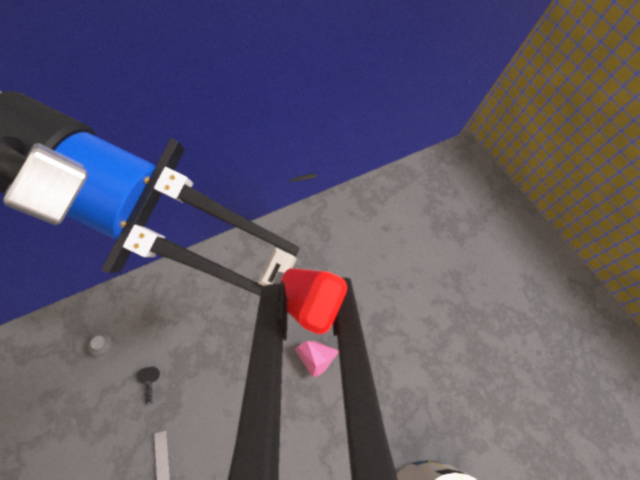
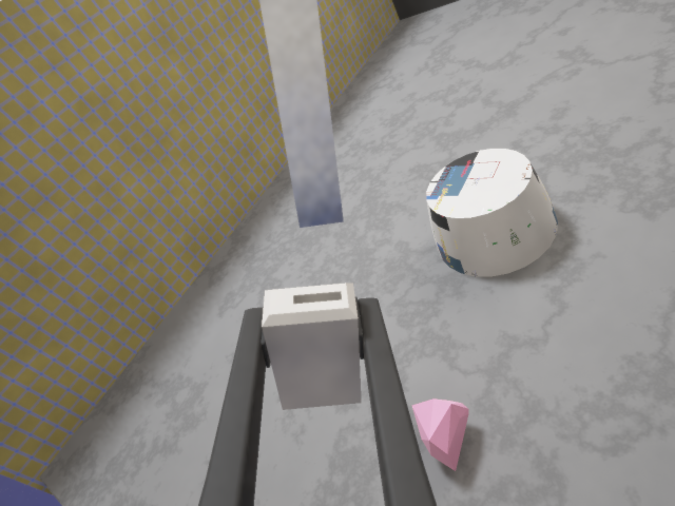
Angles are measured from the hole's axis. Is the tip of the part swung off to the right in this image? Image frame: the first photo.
No.
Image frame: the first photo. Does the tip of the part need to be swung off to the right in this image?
Yes.
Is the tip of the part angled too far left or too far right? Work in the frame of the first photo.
Too far left
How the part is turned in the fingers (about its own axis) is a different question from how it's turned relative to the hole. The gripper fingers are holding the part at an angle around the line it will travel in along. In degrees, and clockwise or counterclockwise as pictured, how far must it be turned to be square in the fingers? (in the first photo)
30 degrees, counterclockwise
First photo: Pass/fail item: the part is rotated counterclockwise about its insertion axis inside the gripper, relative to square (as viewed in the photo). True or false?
False
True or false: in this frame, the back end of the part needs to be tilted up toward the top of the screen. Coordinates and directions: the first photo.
True
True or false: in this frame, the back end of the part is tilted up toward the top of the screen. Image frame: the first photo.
False
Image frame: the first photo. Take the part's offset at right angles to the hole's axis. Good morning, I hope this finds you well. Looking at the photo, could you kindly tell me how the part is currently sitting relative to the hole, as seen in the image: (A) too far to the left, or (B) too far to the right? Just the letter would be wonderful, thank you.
B
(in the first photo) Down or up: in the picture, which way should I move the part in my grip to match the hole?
up
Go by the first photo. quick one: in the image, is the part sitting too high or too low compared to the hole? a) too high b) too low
b
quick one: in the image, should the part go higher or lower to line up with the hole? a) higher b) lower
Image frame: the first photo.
a
